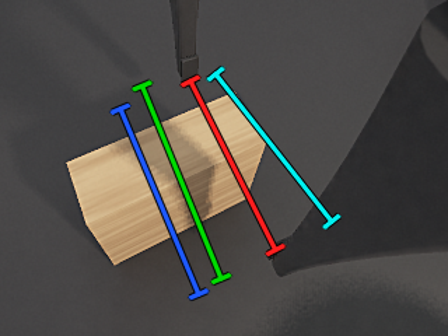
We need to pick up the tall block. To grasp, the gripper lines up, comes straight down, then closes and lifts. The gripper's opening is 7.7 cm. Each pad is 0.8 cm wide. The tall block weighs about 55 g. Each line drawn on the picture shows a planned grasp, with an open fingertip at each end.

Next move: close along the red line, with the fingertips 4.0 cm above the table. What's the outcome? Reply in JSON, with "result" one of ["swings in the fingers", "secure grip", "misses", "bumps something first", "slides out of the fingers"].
{"result": "secure grip"}
